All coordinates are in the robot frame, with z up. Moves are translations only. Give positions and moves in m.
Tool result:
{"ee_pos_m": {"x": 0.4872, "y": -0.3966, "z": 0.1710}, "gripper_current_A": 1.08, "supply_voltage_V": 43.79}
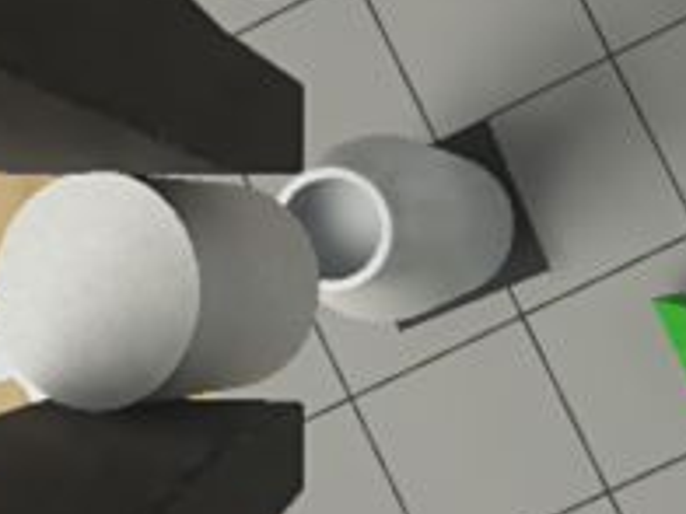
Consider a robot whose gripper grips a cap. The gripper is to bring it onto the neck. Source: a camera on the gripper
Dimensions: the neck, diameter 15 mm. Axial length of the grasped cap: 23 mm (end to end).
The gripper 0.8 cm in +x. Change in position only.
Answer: {"x": 0.0080, "y": 0.0000, "z": 0.0000}

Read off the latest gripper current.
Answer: 1.08 A
